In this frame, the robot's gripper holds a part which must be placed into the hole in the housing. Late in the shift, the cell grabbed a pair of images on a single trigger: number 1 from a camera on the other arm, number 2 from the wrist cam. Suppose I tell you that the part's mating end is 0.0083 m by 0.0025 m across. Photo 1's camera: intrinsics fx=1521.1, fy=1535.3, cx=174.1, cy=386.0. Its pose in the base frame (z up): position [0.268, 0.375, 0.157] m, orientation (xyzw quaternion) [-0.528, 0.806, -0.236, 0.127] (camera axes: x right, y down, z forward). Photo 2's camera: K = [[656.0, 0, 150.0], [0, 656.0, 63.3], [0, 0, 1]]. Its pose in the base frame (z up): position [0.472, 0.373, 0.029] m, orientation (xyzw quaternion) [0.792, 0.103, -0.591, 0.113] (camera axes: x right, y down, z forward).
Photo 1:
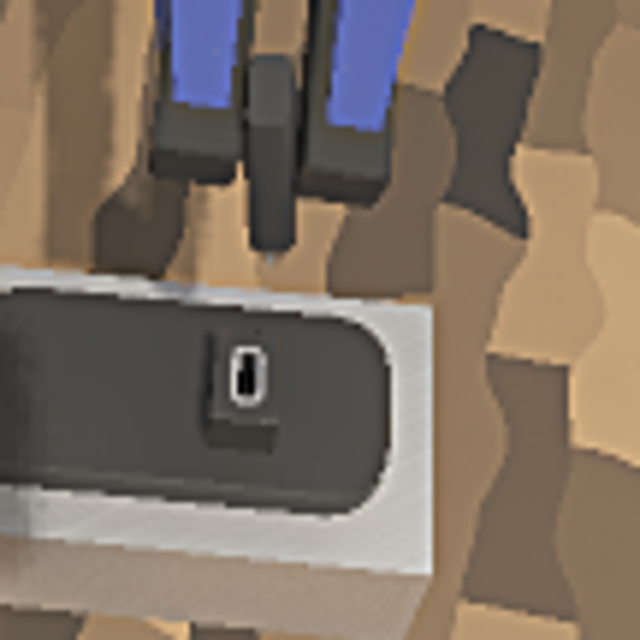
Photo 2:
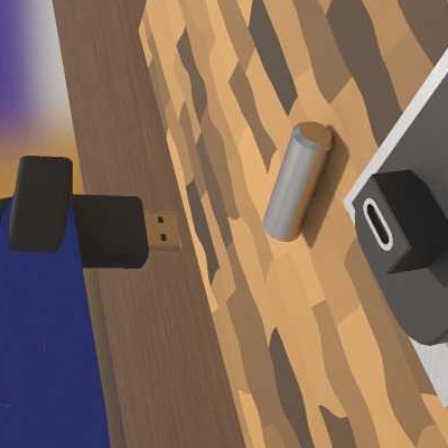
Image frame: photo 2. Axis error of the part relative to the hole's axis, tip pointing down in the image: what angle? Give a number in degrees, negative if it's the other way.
8

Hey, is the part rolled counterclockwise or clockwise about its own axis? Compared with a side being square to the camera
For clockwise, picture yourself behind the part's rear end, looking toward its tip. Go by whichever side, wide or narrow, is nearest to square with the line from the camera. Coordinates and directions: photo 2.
counterclockwise

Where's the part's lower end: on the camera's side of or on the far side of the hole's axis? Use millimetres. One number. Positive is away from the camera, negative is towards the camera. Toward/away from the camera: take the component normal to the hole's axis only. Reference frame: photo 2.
2.2

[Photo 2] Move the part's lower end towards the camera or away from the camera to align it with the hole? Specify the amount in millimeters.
2.2 mm towards

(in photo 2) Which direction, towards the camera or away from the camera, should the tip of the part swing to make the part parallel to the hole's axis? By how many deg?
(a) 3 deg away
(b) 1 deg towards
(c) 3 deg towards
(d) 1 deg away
c

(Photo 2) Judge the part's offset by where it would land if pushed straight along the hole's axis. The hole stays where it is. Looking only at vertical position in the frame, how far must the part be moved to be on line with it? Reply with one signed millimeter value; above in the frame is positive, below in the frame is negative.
-3.6 mm

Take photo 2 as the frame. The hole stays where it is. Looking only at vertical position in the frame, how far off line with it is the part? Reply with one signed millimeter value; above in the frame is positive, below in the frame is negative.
+3.6 mm

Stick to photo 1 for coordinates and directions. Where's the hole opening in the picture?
(247, 374)

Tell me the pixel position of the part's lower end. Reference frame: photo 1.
(274, 241)

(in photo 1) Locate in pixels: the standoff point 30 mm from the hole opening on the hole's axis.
(265, 264)

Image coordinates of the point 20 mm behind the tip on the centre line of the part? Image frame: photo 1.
(271, 155)

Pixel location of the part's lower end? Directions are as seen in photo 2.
(176, 232)

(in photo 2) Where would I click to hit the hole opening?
(377, 223)

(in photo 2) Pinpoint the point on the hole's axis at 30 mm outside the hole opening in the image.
(240, 243)

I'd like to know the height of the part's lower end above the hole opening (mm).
41.3

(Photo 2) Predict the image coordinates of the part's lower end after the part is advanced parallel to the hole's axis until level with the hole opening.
(367, 206)

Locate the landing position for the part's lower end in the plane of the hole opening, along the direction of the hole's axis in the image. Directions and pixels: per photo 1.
(248, 398)

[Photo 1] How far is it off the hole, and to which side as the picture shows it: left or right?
0.7 mm to the right

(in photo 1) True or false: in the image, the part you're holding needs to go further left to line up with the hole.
True
